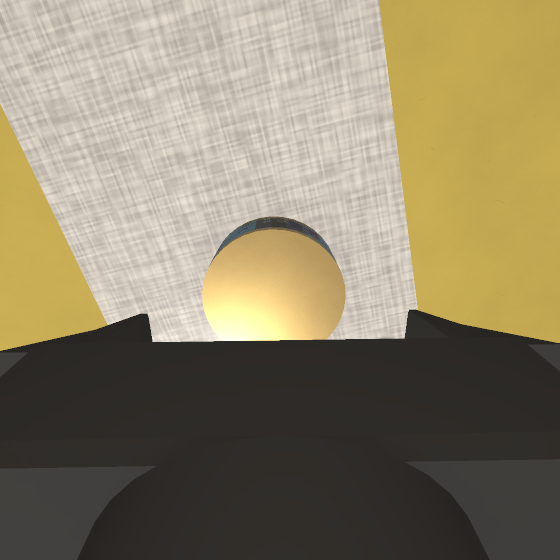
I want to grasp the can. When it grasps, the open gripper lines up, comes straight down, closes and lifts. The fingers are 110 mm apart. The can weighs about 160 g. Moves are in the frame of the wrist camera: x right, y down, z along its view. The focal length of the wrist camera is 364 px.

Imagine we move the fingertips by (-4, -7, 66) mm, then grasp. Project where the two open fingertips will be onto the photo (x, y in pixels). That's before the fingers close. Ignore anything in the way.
(182, 303) and (361, 301)

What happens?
It's held firmly, and lifts cleanly.

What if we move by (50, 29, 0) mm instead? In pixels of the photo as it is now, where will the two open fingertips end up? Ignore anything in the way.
(266, 397) and (521, 393)
